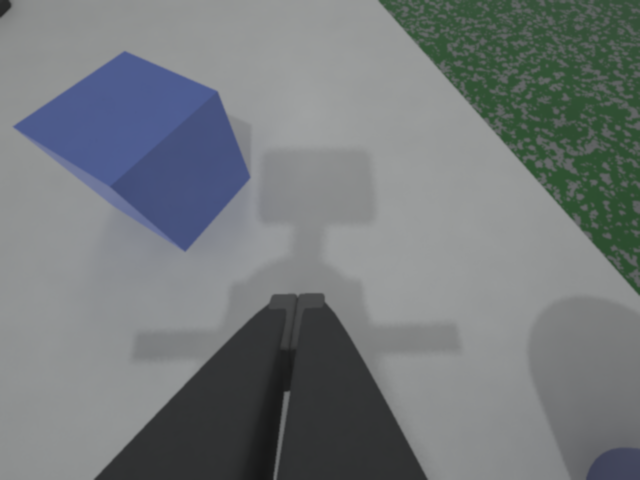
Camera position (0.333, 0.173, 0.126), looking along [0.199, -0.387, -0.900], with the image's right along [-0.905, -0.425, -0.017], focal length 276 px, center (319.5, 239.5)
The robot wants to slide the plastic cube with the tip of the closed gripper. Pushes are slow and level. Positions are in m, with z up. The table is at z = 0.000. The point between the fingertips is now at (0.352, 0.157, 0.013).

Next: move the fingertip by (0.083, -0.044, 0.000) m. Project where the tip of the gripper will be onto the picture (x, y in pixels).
(196, 167)

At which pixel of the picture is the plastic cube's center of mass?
(156, 157)

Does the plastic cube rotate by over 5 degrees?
Yes

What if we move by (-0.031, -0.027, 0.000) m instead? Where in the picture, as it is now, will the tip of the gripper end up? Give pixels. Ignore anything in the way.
(393, 282)

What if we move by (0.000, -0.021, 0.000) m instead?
(320, 267)
